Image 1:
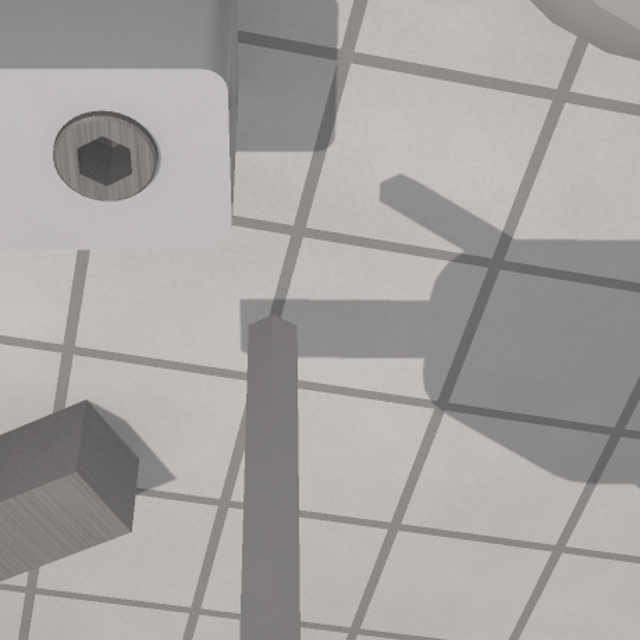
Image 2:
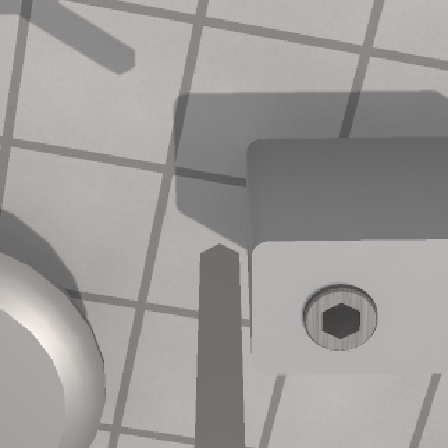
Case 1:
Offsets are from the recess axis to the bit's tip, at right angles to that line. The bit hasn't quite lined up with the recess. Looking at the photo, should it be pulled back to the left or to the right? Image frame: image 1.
It should be pulled back to the left.
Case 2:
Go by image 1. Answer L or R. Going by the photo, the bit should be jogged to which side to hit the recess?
L
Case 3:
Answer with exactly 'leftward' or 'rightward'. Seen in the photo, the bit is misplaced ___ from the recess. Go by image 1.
rightward
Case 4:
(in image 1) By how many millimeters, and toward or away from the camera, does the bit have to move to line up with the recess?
17 mm toward the camera.
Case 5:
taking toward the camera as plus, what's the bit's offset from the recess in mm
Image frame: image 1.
-17 mm
